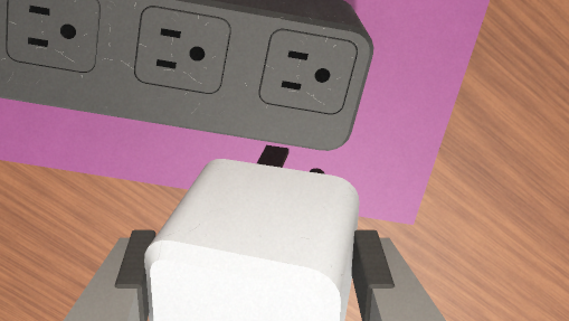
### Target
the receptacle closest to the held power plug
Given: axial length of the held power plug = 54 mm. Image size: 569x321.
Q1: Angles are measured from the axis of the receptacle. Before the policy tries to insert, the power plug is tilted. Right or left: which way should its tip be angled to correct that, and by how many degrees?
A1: Left, 16 degrees
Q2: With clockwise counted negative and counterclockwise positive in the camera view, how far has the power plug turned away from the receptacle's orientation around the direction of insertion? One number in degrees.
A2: +10°
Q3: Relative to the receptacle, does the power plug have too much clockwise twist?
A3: No.
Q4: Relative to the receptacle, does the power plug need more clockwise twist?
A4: Yes.
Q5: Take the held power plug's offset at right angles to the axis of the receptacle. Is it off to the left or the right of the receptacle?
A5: left
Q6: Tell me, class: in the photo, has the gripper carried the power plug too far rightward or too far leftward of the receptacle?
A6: It has carried it too far leftward.
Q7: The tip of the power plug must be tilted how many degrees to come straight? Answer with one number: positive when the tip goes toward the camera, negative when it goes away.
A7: +4°
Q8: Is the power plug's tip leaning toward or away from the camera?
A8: It's leaning away from the camera.
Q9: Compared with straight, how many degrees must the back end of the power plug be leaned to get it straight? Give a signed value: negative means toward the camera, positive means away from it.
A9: +4°
